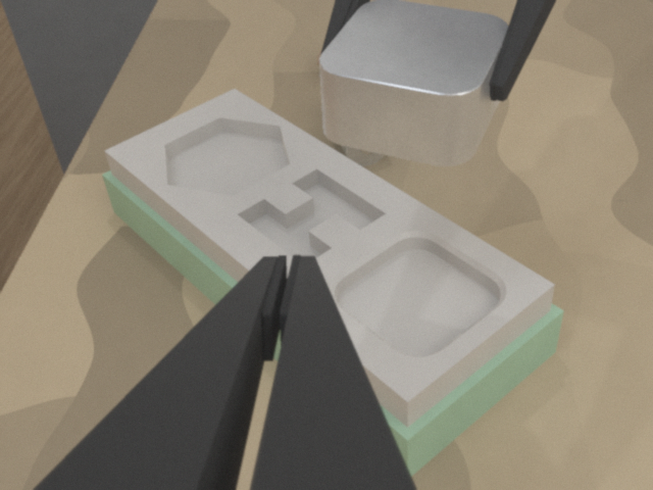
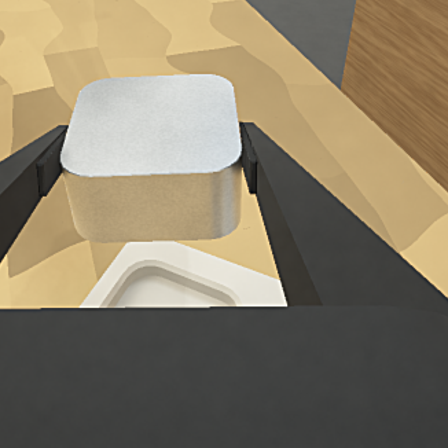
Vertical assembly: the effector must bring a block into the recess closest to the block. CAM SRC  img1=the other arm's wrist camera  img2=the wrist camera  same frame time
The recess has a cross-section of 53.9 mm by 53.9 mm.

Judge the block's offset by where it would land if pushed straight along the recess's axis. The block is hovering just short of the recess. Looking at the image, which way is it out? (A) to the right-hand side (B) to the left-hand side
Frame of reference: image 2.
A
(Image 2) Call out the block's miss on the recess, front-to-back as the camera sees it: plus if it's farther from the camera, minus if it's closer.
-1.8 mm
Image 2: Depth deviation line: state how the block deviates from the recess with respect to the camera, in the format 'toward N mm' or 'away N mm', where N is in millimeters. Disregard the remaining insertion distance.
toward 1.8 mm
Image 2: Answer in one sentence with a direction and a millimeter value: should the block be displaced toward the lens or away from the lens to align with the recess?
It should be displaced 1.8 mm away from the lens.
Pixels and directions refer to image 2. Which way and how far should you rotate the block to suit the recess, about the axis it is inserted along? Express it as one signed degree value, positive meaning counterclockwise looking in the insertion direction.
-26°
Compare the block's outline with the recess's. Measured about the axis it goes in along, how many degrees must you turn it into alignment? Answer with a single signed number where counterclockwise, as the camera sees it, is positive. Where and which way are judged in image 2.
-26 degrees
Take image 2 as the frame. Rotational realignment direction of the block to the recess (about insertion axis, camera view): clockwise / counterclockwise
clockwise
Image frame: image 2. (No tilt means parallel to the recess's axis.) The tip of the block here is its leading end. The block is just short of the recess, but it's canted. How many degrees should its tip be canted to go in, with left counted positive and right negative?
+2°
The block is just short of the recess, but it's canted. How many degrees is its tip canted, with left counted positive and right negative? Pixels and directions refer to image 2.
-2°
